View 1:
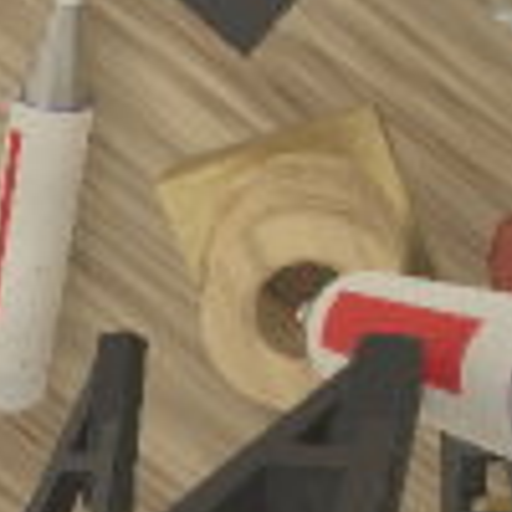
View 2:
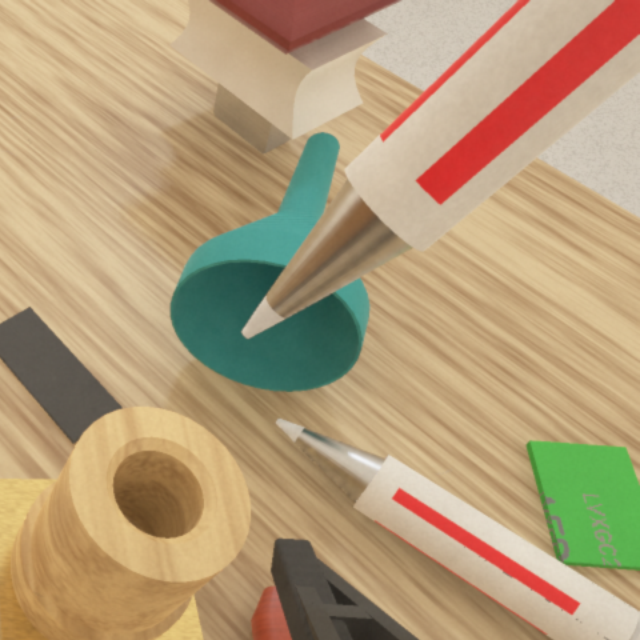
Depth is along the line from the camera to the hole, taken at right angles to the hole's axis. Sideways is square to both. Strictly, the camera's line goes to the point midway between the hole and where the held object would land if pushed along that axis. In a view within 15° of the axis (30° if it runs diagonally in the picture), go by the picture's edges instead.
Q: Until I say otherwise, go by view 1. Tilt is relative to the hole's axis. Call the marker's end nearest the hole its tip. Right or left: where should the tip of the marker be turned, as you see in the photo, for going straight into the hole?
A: right
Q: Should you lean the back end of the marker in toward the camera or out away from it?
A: away
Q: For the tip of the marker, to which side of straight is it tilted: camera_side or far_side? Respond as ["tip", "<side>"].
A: ["tip", "far_side"]
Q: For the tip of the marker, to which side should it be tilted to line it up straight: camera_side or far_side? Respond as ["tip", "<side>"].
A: ["tip", "camera_side"]
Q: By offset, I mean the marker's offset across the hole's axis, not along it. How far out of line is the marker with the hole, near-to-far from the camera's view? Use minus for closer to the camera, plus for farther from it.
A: -10.8 mm
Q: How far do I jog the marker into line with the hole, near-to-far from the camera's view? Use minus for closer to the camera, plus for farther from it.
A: +10.8 mm
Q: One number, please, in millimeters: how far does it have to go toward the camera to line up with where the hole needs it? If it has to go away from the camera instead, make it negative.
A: -10.8 mm
